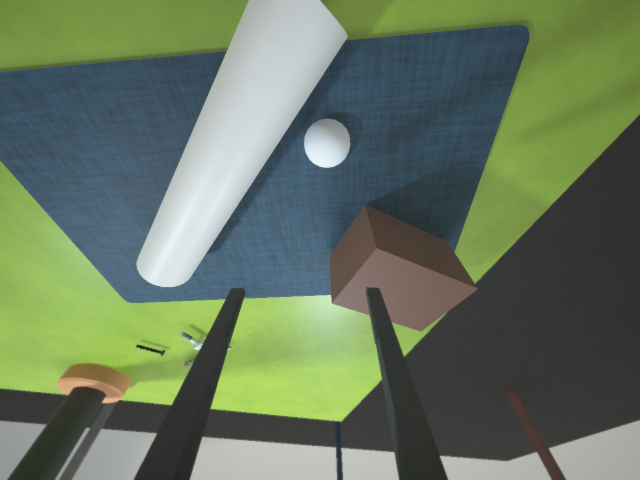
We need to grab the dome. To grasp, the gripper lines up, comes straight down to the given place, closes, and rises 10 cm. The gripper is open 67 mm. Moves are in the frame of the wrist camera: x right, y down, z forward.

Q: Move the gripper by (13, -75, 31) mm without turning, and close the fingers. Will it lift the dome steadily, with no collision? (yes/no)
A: no

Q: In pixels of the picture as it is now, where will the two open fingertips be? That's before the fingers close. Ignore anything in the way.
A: (277, 170) and (376, 169)

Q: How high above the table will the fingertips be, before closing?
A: 9 mm

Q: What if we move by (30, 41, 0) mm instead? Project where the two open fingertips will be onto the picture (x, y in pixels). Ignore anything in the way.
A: (299, 365) and (421, 365)

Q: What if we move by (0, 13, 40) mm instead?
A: (262, 297) and (355, 297)

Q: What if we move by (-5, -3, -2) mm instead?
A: (234, 285) and (357, 285)

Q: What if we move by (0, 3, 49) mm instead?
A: (264, 281) and (353, 280)
